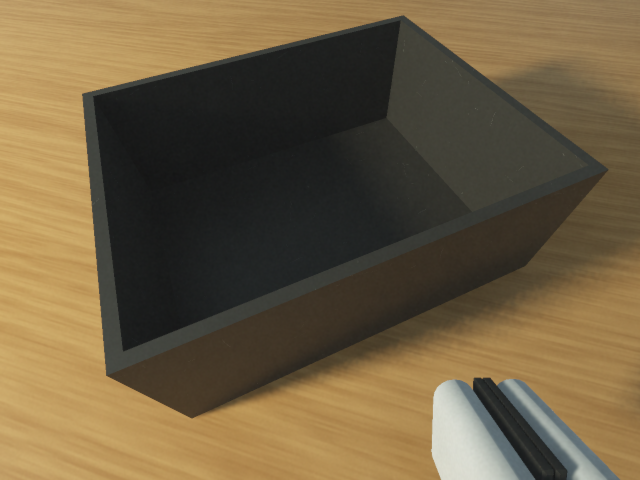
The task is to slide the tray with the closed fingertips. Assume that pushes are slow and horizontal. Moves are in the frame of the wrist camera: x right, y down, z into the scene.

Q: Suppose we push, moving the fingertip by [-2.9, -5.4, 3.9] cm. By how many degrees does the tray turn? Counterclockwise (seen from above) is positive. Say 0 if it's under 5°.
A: 0

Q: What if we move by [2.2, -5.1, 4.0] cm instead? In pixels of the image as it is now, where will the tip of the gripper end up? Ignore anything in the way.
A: [490, 215]

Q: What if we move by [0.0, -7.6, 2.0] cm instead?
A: [447, 126]

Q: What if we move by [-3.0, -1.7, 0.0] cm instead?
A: [350, 349]
